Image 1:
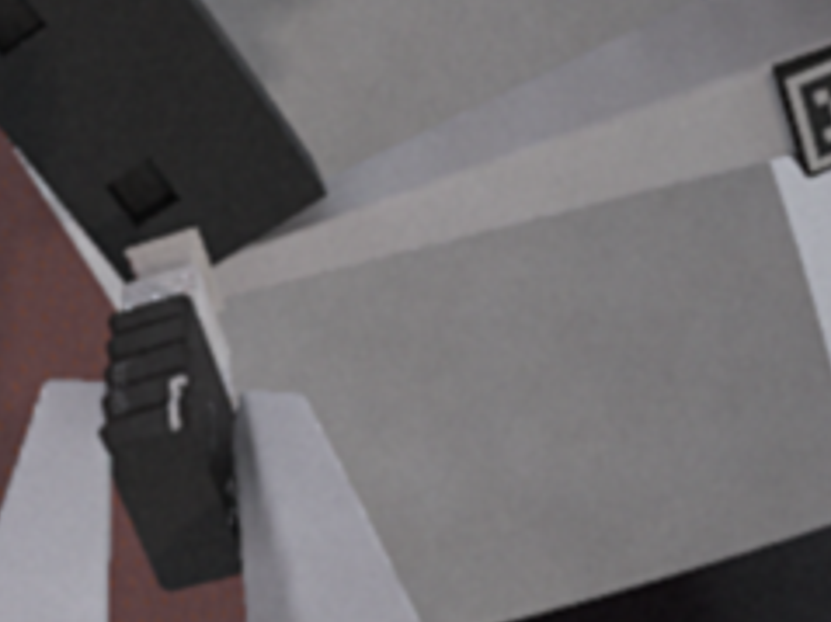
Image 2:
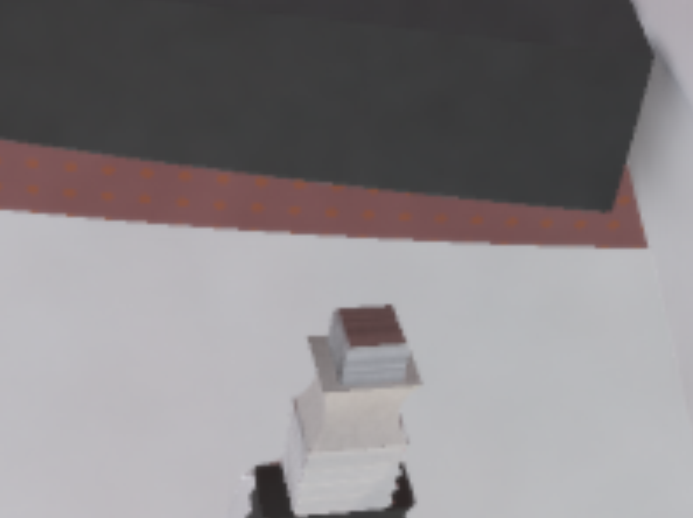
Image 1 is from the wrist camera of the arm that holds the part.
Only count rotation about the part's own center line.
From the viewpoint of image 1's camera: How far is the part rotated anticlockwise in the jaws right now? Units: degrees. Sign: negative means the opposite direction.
24
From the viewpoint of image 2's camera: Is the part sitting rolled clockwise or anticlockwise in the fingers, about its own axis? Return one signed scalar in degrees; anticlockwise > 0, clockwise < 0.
-24
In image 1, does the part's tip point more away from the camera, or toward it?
away
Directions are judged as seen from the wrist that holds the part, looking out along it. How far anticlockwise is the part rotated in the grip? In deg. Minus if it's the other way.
24
